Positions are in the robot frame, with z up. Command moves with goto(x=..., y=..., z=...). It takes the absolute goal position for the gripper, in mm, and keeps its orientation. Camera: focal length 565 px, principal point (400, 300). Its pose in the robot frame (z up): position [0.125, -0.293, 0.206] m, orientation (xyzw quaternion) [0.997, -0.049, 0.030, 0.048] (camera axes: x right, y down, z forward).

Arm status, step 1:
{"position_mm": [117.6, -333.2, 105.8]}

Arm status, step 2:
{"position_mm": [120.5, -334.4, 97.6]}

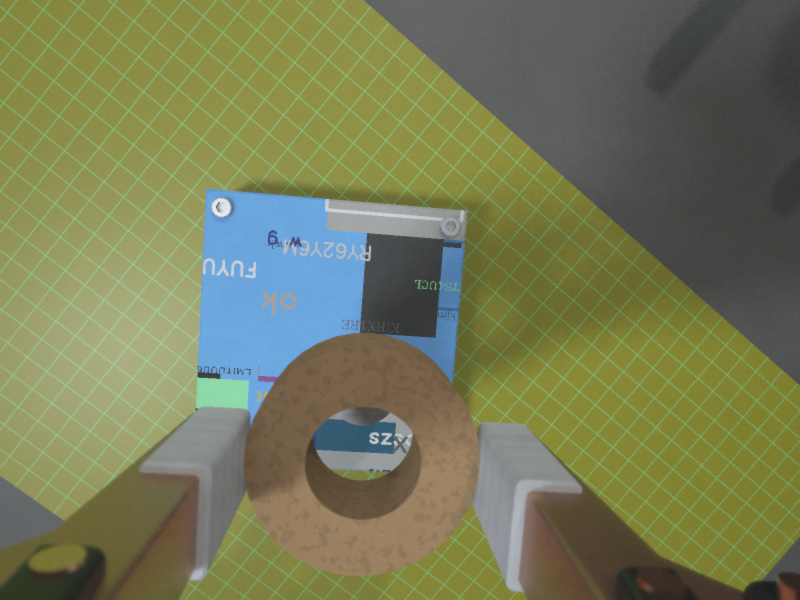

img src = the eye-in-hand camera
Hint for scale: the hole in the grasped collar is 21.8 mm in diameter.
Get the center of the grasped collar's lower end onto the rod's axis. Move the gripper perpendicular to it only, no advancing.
goto(x=120.7, y=-333.5, z=97.6)
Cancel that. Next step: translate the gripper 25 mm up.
goto(x=120.5, y=-334.4, z=122.6)
